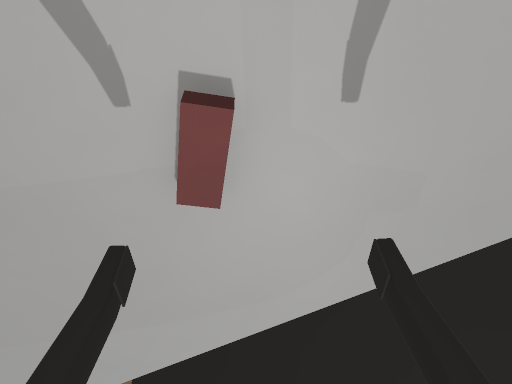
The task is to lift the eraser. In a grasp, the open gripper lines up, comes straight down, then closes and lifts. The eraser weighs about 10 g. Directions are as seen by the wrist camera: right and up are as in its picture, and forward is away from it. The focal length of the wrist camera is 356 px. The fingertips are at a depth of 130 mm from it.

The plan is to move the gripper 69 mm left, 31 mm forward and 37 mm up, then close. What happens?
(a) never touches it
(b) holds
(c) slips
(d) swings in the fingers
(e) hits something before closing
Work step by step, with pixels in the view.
Open fingertips: [2, 163] and [195, 158]
Their height above the table: 6 mm
Way in: a finger hits the eraser at [193, 154].
Answer: e

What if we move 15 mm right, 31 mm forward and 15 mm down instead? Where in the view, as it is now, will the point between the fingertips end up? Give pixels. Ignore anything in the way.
[286, 275]

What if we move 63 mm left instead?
[79, 254]

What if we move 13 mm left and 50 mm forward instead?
[227, 236]

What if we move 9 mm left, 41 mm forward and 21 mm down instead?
[234, 283]

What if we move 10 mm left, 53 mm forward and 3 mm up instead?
[233, 230]

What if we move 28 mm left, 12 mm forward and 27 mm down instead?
[183, 315]
